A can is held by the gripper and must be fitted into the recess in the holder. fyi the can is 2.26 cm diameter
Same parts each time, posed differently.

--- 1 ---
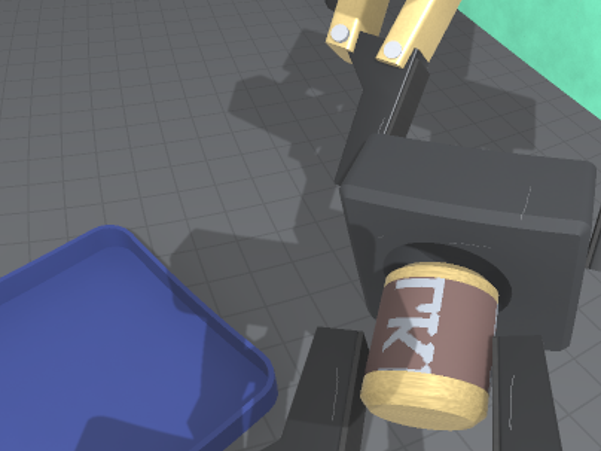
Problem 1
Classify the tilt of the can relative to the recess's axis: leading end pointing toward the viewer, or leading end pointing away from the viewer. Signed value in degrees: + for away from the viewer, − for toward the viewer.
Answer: -7

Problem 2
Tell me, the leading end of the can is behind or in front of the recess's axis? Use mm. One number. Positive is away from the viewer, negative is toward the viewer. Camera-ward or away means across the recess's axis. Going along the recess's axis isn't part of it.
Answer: -6.6

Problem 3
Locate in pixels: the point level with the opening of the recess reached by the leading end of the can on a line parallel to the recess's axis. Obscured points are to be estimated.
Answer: (448, 266)

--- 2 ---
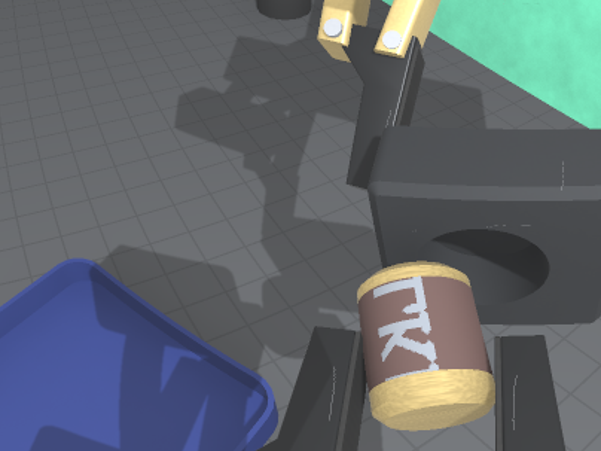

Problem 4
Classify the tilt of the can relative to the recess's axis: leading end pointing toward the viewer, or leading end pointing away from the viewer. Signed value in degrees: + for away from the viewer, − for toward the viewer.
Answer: -7

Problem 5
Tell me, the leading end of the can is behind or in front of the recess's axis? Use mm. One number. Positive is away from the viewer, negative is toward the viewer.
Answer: -1.3

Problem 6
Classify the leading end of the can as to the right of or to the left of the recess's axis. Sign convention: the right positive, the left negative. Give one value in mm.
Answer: -13.8

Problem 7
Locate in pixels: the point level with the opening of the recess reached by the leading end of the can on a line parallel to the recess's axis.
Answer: (416, 259)

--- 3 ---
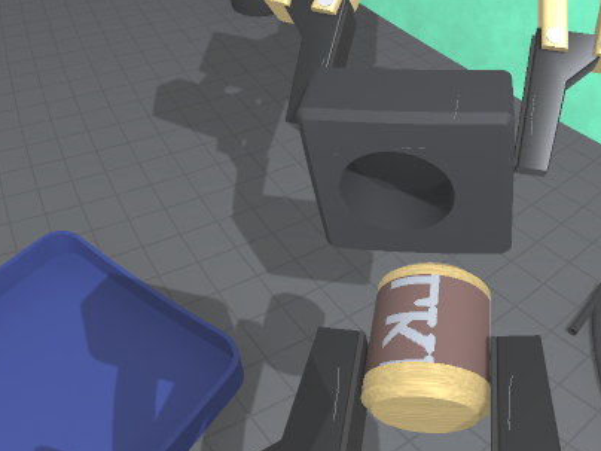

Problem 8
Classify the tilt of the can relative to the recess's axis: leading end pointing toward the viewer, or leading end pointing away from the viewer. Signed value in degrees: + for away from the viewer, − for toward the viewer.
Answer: -1

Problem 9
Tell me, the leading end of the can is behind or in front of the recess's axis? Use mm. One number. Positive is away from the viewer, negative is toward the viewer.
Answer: -3.2

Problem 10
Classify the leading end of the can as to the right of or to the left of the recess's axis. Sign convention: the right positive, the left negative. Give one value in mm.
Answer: 10.9

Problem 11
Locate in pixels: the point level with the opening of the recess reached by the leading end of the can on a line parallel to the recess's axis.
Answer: (442, 190)

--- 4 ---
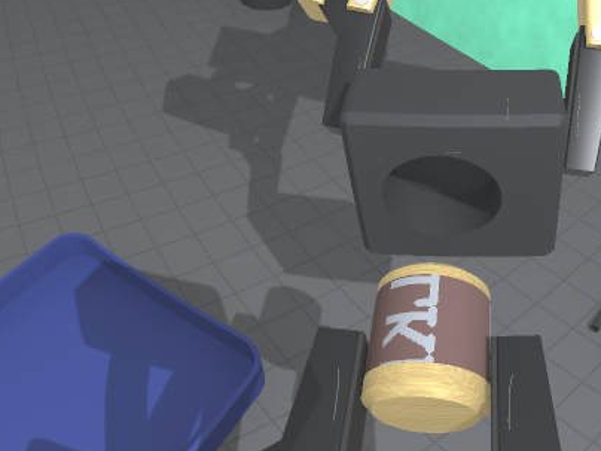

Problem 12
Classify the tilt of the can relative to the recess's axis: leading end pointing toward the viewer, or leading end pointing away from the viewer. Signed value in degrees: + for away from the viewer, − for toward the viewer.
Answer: 0

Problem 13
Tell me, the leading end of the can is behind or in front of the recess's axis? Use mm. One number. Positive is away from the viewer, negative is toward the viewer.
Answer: 0.0

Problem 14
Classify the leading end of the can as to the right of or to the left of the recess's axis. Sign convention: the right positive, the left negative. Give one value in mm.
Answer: 0.0

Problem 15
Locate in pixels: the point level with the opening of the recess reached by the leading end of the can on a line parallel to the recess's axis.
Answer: (441, 198)

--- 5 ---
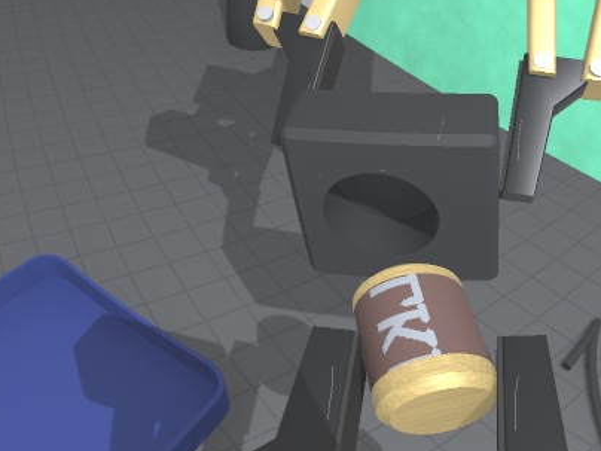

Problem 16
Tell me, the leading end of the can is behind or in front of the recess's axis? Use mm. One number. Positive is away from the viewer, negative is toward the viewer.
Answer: -3.8

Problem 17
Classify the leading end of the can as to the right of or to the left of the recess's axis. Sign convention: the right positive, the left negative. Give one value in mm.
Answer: 8.3

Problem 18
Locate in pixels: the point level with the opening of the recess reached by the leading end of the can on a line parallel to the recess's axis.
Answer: (416, 213)

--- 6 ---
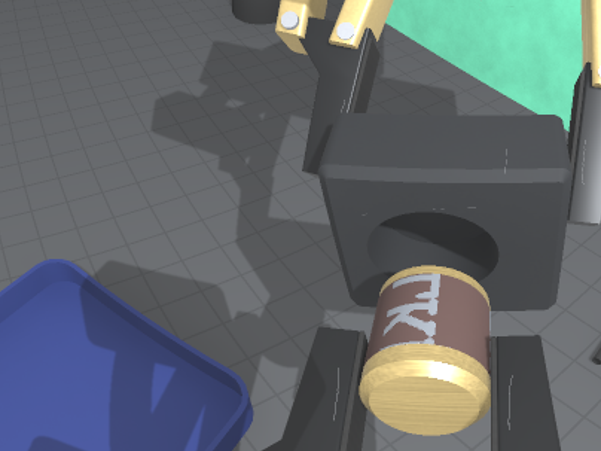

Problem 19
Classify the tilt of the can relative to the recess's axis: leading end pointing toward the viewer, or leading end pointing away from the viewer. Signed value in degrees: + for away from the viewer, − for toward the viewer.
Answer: 13

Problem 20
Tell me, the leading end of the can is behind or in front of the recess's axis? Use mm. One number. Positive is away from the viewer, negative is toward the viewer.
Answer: 3.6

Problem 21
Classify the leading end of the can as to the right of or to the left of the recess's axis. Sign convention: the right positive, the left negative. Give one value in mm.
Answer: 1.2

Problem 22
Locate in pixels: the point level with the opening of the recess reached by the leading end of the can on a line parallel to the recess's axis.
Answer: (437, 264)

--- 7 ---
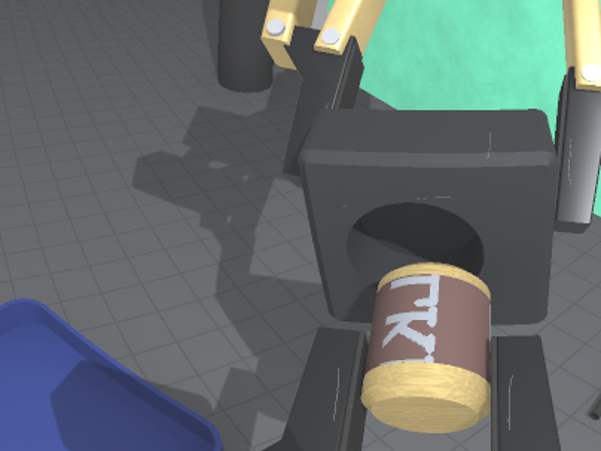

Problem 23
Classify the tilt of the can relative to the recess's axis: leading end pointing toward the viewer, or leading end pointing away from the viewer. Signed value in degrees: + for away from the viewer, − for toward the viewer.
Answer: -10

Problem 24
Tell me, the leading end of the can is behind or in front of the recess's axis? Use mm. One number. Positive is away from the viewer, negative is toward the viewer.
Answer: 5.2

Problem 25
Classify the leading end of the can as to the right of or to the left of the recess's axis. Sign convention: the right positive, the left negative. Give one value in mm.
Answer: 4.6

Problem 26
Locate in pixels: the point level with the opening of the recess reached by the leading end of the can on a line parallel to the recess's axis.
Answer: (435, 273)
